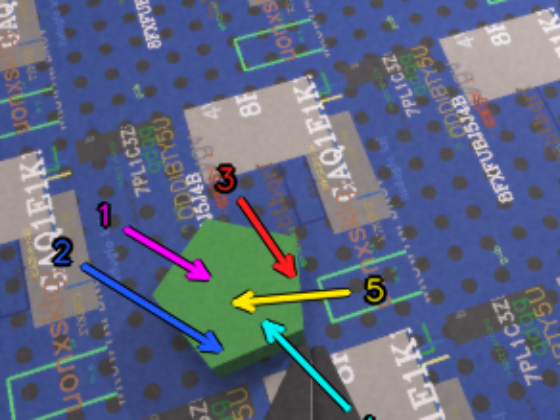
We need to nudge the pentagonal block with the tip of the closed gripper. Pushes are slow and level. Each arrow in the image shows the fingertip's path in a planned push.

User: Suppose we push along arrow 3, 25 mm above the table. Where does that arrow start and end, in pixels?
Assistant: From (240, 200) to (291, 274)

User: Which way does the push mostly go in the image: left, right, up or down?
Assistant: down

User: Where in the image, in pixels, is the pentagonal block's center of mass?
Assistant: (237, 295)

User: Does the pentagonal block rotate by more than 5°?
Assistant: Yes
